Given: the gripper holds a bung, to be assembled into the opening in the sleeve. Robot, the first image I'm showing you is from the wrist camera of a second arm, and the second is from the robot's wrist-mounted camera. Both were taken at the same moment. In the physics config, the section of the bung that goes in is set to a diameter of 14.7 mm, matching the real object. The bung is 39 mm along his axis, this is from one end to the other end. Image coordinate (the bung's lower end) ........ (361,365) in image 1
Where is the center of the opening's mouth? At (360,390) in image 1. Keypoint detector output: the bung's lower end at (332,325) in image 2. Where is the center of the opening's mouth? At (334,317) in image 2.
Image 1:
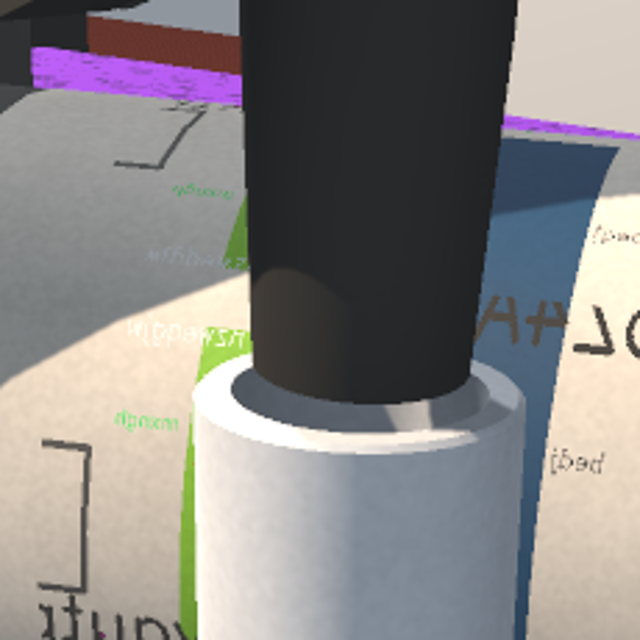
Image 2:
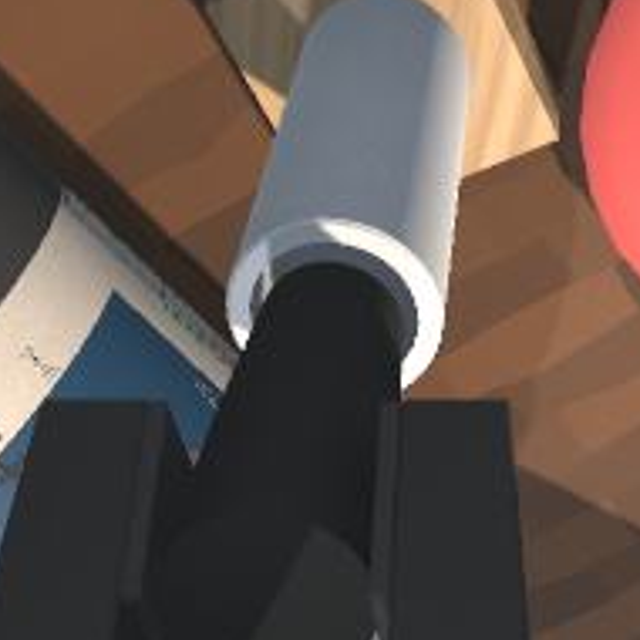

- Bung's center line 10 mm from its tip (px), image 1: (369,193)
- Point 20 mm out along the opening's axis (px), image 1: (367,33)
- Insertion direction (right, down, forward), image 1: [-0.04, 0.88, 0.47]
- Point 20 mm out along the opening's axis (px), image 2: (306,450)
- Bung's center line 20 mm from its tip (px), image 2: (303,452)
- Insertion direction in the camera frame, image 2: [0.00, -0.65, 0.76]
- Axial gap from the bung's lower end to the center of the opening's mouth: 1.5 mm
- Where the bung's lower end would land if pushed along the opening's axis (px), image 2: (334,316)
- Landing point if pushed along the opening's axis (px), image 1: (361,390)
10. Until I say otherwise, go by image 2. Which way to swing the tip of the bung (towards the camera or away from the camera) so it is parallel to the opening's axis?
Towards
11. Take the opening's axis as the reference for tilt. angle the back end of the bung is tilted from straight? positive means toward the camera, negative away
+3°
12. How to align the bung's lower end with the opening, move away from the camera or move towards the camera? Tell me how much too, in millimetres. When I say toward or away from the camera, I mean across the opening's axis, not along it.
0.1 mm away
